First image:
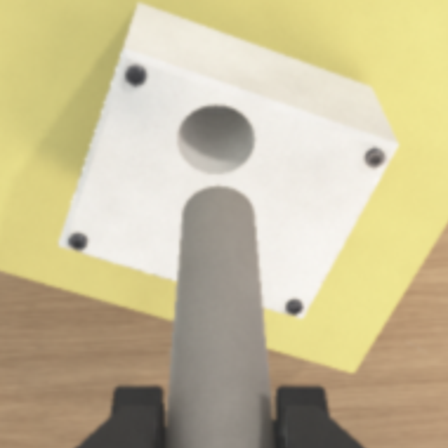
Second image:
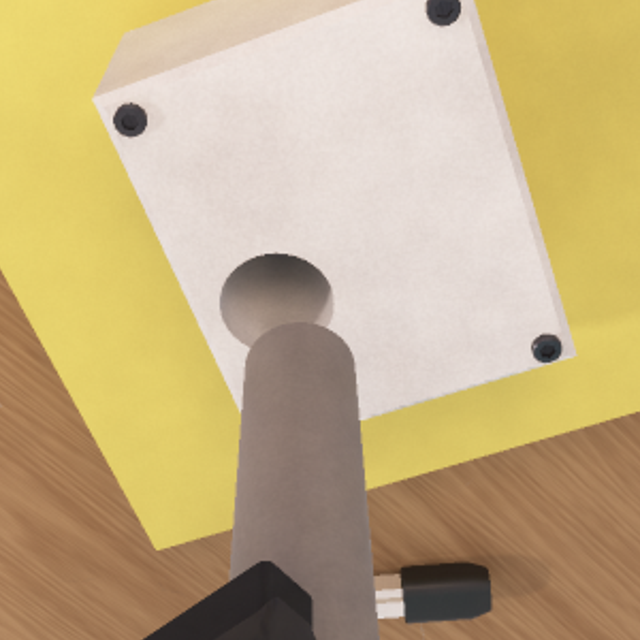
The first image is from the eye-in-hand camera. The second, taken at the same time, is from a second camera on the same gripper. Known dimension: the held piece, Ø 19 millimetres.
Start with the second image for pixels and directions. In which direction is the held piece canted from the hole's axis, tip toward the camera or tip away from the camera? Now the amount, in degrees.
0°
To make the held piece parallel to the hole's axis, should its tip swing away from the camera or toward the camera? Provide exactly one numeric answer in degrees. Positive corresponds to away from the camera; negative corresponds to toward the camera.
0
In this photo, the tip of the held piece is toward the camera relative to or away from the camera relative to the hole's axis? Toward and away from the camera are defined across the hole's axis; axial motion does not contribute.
toward
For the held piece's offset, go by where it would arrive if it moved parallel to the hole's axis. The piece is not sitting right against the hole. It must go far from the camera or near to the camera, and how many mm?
Far from the camera, by 4.7 mm.
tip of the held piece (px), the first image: (218,217)
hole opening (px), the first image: (216,140)
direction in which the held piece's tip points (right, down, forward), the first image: [0.00, -0.48, 0.88]
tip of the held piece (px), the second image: (299,370)
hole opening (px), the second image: (276,304)
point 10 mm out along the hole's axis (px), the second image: (276,330)
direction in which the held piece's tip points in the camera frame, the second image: [0.00, -0.48, 0.88]
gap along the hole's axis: 31.4 mm
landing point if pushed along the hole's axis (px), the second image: (299,284)
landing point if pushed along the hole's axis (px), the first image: (218,159)
